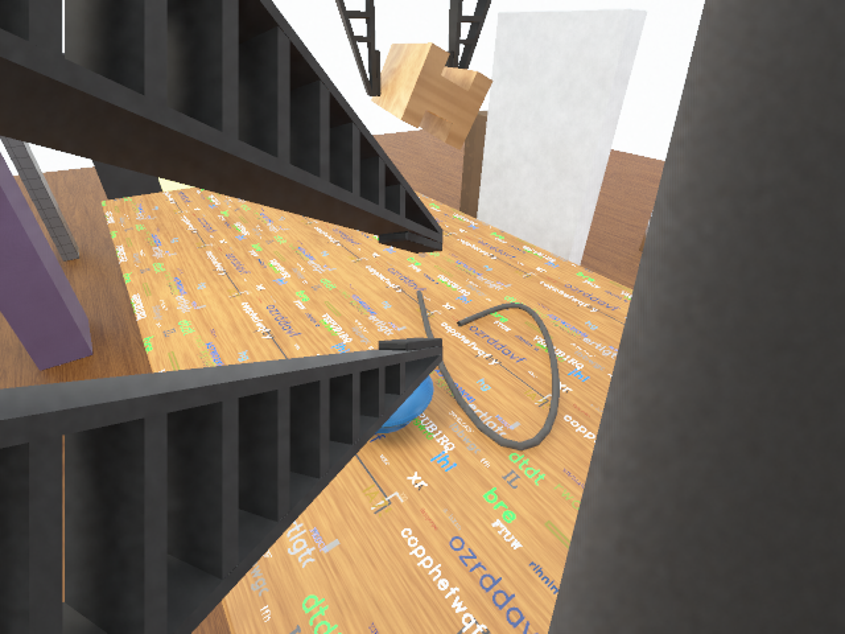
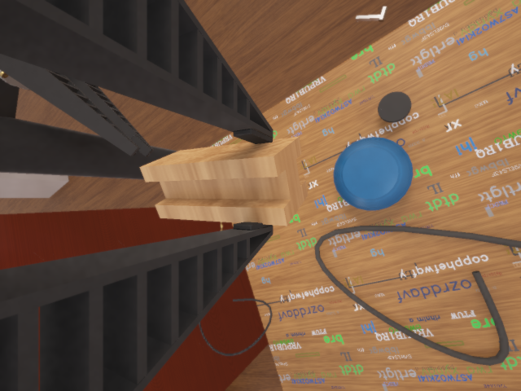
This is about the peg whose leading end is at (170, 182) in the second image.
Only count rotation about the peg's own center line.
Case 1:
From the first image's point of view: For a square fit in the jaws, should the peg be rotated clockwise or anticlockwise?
Anticlockwise
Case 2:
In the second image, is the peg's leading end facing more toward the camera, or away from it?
Away
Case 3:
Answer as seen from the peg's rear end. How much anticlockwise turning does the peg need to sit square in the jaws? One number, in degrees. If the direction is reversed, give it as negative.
-25
